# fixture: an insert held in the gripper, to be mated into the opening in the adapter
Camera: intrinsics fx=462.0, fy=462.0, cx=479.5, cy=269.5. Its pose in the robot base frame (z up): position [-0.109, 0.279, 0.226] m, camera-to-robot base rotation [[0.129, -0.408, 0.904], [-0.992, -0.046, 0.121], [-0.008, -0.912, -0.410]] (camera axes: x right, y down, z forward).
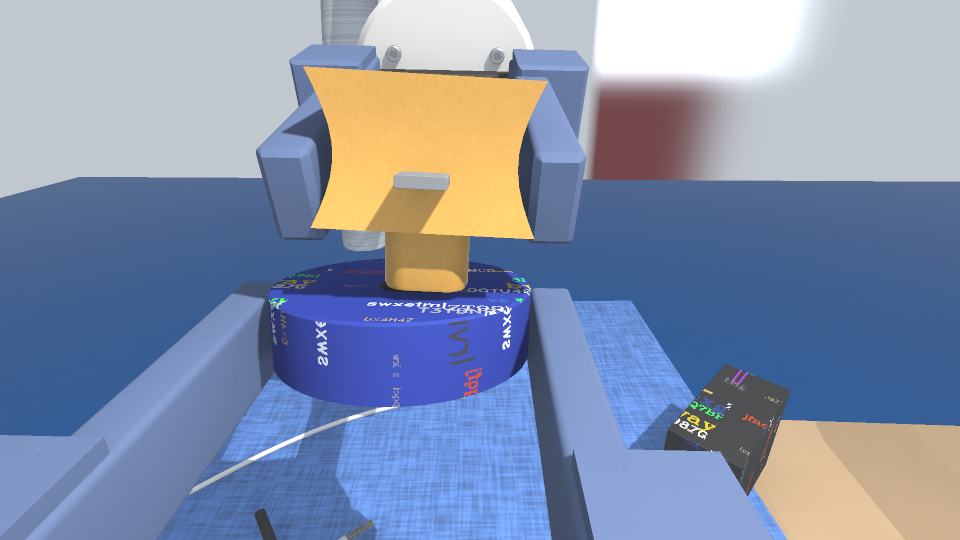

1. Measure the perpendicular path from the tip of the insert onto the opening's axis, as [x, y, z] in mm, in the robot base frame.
[8.8, 3.3, -1.8]
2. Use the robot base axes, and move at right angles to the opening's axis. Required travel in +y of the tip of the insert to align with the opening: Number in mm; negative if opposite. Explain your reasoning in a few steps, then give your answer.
Move right ≈ -1.0 mm, along [0.24, -0.97, -0.05]
Move away from the camera ≈ 9.5 mm, along [0.95, 0.25, -0.19]
y: -1.0 × -0.97 + 9.5 × 0.25 = 3.3 mm
Answer: +3.3
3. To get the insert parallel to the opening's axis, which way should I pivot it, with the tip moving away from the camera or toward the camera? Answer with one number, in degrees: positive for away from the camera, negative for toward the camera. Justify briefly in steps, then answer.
If it were straight, the insert would be seen about 75° from end-on
It's seen about 72° from end-on
Its rear end leans 75 - 72 = 3° toward the camera, so its tip points away from the camera
Answer: -3
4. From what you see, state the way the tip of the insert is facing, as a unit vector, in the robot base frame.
[-0.15, 0.04, -0.99]
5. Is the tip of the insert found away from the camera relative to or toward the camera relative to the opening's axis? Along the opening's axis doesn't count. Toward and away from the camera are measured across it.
toward
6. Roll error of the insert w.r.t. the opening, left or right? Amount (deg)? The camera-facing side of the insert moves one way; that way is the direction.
right, 2°
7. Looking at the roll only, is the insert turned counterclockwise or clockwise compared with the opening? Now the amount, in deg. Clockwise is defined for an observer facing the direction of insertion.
counterclockwise, 2°
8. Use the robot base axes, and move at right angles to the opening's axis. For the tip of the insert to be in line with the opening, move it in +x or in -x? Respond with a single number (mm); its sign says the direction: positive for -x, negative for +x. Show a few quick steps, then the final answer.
Move right ≈ -1.0 mm, along [0.24, -0.97, -0.05]
Move away from the camera ≈ 9.5 mm, along [0.95, 0.25, -0.19]
x: -1.0 × 0.24 + 9.5 × 0.95 = 8.8 mm
Answer: -8.8
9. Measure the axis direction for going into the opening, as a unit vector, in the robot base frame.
[-0.20, 0.00, -0.98]
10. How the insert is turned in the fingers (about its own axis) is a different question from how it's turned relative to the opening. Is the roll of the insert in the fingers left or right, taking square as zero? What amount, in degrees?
0°
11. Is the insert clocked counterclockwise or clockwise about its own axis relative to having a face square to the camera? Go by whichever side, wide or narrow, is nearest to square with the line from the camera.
clockwise
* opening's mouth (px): (422, 285)
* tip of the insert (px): (426, 284)
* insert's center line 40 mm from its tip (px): (431, 90)
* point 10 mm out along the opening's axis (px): (421, 244)
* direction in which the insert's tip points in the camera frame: [-0.05, 0.96, 0.27]
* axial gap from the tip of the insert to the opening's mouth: 2.8 mm
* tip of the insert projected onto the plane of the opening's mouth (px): (426, 296)
